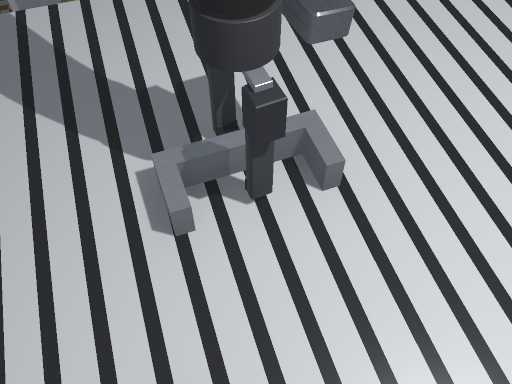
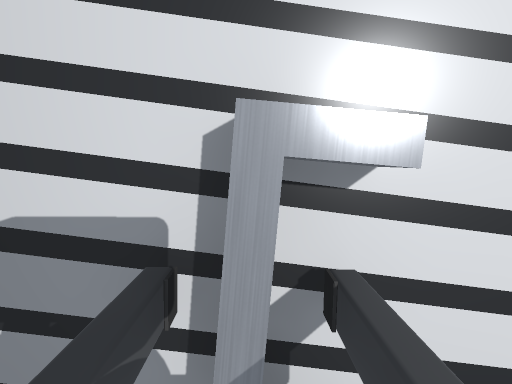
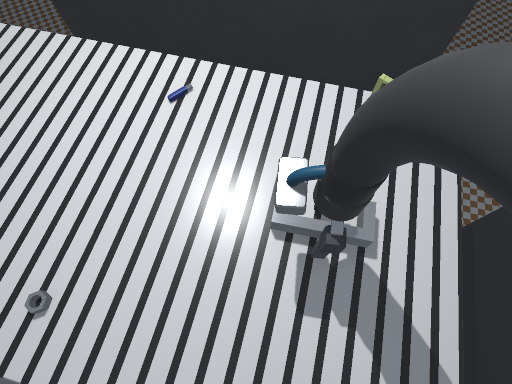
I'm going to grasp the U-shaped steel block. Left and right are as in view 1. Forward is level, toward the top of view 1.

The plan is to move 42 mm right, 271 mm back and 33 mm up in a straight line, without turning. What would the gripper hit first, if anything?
The U-shaped steel block
